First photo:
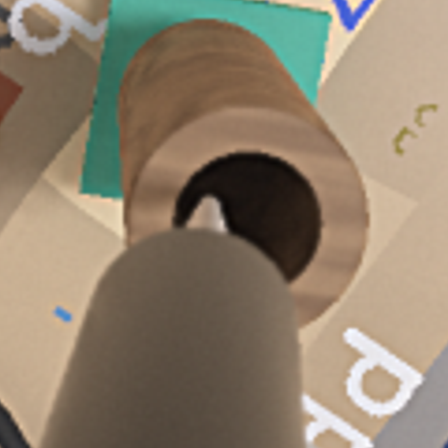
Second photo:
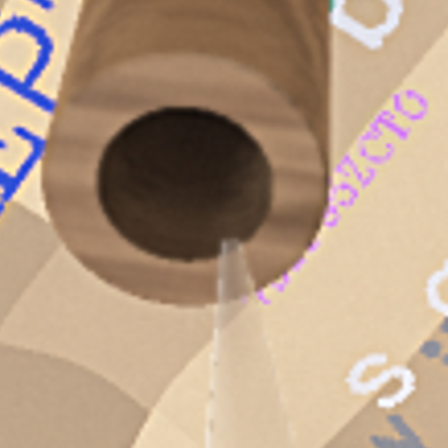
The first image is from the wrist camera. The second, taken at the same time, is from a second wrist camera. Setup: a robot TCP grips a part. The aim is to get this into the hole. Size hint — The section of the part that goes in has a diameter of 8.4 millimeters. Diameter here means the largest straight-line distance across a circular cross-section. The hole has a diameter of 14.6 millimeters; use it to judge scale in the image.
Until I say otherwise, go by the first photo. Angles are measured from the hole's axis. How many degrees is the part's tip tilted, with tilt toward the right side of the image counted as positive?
5°
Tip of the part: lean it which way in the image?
Left
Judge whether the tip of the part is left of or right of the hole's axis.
Left
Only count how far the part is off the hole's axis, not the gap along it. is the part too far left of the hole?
yes
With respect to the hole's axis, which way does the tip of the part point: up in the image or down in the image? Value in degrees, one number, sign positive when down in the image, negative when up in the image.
0
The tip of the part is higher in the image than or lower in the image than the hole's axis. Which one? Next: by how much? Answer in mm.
3 mm higher
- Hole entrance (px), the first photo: [247, 225]
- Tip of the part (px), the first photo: [209, 205]
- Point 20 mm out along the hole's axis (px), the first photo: [265, 276]
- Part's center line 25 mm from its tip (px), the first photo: [200, 272]
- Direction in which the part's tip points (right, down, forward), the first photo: [0.07, -0.24, 0.97]
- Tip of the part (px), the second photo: [231, 247]
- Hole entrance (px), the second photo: [185, 186]
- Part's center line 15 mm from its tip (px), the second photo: [241, 349]
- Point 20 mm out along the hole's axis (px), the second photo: [168, 317]
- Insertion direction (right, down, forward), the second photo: [0.01, -0.53, 0.85]
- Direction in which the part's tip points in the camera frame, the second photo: [-0.08, -0.52, 0.85]
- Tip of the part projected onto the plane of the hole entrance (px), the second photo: [234, 217]
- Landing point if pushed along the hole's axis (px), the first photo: [206, 194]
